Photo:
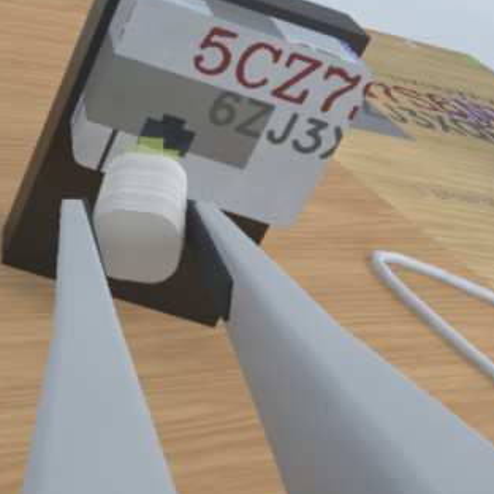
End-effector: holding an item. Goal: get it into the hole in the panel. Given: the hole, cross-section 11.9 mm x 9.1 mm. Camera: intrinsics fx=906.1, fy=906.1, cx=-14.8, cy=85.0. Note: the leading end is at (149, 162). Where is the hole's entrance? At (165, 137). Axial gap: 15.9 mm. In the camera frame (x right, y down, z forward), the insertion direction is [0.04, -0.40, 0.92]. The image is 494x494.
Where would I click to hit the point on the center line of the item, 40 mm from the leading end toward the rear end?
(137, 233)

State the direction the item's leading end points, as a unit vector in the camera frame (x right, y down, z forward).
[0.22, -0.22, 0.95]

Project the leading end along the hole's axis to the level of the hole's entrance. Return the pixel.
(141, 128)

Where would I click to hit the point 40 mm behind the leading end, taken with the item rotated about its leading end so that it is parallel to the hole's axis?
(177, 273)

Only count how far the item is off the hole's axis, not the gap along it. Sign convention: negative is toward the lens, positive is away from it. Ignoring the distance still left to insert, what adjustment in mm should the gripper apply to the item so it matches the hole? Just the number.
3.9

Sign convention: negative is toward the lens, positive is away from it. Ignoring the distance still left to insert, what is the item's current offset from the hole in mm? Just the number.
-3.9

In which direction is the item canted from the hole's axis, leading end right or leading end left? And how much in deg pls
right, 7 deg

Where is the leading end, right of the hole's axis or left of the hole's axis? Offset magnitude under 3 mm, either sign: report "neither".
left

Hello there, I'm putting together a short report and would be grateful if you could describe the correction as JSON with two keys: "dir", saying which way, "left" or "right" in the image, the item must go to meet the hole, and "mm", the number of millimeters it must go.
{"dir": "right", "mm": 4.9}

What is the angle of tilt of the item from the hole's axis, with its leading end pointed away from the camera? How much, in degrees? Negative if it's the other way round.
13

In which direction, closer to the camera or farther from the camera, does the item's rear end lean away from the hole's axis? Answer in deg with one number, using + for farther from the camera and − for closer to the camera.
-13

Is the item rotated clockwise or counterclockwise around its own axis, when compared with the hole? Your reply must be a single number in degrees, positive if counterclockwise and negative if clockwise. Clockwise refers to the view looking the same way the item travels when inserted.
17

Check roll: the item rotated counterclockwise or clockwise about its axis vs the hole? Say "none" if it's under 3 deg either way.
counterclockwise
